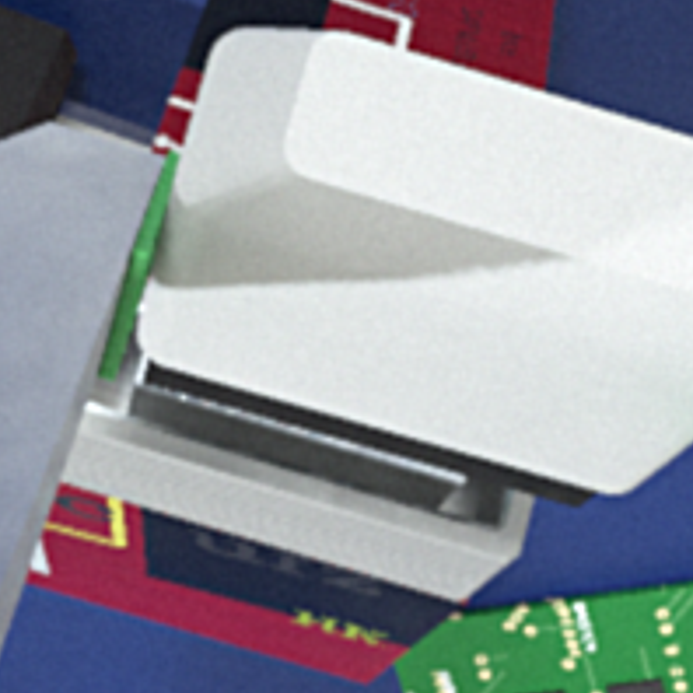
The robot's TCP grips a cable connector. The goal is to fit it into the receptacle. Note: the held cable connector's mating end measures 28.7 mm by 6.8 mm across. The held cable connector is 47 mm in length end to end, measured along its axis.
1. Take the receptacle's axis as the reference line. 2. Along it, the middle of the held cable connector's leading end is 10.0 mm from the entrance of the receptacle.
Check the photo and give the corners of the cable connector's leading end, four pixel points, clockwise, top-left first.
(170, 283), (603, 409), (579, 509), (140, 384)

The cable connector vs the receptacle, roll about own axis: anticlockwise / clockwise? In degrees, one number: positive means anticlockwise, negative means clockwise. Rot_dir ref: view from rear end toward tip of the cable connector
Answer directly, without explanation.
1

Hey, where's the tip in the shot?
(375, 397)

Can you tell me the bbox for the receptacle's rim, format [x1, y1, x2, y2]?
[81, 302, 524, 528]

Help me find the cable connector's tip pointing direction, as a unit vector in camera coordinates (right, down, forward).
[-0.18, 0.25, 0.95]

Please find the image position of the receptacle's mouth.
(305, 415)

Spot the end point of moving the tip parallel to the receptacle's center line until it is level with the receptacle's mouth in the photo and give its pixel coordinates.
(352, 430)

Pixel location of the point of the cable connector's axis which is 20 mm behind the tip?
(429, 315)

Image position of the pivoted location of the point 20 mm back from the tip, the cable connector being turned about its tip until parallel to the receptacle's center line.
(429, 315)

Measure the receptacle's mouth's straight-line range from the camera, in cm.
17.1 cm

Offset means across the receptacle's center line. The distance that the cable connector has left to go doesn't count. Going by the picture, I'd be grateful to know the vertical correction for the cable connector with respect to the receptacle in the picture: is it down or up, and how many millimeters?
Up, 1 mm

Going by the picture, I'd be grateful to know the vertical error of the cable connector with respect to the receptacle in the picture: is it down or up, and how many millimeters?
Down, 1 mm

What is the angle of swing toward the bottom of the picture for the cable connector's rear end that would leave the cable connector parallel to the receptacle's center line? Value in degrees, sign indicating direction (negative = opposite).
0

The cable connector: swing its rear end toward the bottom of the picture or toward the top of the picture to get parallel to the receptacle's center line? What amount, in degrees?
0°

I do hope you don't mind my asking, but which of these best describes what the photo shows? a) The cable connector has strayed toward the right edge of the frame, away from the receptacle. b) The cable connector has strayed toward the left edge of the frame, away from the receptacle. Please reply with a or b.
a
